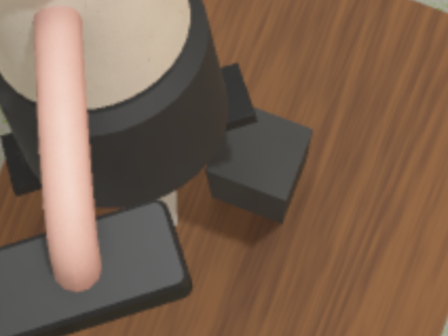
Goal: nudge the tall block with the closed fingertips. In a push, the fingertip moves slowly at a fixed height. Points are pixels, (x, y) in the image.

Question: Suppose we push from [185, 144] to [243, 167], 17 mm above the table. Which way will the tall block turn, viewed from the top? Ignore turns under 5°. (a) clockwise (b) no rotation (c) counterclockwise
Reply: b
